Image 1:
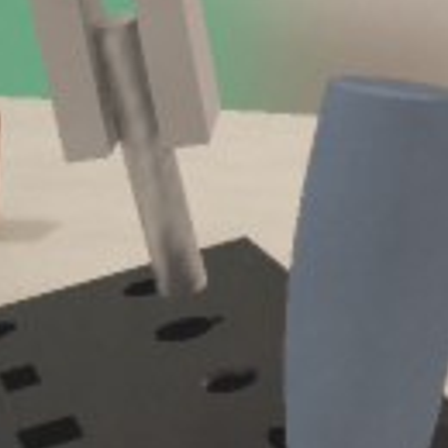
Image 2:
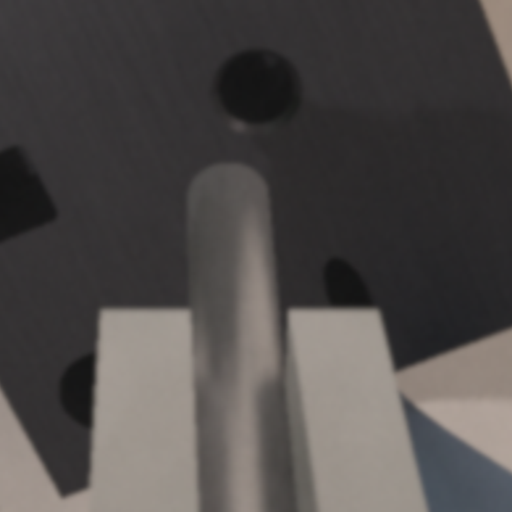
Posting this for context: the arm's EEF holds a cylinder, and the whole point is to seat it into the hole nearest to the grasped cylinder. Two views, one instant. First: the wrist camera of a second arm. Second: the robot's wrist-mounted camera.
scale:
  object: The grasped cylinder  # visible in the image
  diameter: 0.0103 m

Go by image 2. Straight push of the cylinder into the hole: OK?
Not yet. Tilt the cylinder's rear end 11° toward the viewer, pivoting on its tip. Shift the cylinder 5.3 mm to the right and 3.8 mm toward the viewer. Then slide it straight in.
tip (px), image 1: [183, 289]
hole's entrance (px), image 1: [230, 379]
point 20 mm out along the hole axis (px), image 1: [212, 293]
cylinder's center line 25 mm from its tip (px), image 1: [157, 184]
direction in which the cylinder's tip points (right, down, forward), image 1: [0.17, 0.84, 0.52]
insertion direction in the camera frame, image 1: [0.16, 0.92, 0.35]
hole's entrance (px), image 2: [256, 92]
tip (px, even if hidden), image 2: [227, 190]
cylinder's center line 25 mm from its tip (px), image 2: [234, 322]
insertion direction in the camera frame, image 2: [-0.01, -0.34, 0.94]
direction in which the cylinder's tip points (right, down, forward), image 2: [-0.01, -0.51, 0.86]
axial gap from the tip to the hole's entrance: 23.4 mm
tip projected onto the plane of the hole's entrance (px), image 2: [222, 120]
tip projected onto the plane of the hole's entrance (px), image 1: [205, 391]
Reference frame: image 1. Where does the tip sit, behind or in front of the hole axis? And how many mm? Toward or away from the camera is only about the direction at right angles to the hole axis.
3.4 mm in front
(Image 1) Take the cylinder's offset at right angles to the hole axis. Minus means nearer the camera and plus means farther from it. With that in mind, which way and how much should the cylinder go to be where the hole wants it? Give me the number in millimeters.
+3.4 mm
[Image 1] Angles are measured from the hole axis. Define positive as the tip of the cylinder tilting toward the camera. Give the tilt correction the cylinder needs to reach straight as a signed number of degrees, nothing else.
11
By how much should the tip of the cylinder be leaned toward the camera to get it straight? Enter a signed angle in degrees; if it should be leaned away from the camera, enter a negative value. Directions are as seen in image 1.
11°
